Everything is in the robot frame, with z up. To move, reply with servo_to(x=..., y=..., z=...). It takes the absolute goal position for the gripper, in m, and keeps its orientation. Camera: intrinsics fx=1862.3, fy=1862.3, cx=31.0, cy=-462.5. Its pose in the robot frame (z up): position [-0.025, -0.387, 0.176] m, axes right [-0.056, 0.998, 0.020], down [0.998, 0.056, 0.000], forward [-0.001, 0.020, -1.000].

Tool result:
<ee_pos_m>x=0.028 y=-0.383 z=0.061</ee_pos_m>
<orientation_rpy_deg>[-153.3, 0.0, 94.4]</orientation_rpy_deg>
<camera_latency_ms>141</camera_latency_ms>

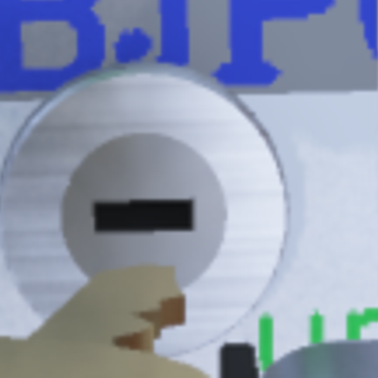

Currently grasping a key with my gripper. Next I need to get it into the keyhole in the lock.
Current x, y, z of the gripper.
x=0.028 y=-0.383 z=0.061
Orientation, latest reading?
[-153.3, 0.0, 94.4]
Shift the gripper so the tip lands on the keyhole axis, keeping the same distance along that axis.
servo_to(x=0.029, y=-0.383, z=0.061)
